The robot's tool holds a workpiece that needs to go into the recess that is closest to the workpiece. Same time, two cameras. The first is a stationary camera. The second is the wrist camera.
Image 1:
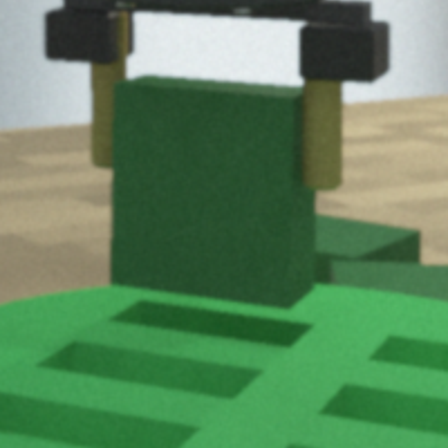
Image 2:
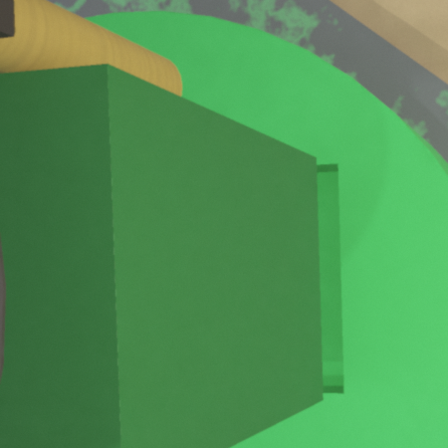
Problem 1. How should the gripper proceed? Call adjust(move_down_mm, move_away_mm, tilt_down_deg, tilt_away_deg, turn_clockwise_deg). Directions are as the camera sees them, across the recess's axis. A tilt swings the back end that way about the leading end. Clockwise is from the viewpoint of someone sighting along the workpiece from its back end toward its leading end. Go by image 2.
adjust(0.0, -0.1, 0, 0, 0)
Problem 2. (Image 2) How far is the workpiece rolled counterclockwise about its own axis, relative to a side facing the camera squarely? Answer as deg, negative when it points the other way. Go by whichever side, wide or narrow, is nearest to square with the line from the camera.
-0.1
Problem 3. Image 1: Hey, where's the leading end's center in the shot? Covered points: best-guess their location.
(211, 287)
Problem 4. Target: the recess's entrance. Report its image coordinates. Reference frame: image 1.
(211, 322)
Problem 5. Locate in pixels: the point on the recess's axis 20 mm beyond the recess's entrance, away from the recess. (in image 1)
(212, 252)
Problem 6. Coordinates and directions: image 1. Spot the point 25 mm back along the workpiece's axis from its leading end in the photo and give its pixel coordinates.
(213, 199)
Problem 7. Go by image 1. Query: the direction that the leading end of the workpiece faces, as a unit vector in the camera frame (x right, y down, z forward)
[-0.02, 1.00, 0.02]
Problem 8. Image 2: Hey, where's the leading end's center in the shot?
(270, 280)
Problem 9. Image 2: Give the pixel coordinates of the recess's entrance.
(292, 280)
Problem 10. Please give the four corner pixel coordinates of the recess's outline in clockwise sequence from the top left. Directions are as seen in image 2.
(241, 168), (338, 163), (344, 393), (248, 392)
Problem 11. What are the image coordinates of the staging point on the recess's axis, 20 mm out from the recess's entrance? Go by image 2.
(246, 281)
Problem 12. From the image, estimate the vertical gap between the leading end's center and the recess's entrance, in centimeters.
1.0
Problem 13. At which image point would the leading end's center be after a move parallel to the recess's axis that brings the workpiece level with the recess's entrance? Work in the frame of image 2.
(291, 280)
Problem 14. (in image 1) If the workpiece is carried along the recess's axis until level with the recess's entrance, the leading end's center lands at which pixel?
(211, 322)
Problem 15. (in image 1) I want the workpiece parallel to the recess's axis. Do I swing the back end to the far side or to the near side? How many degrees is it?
0.0°
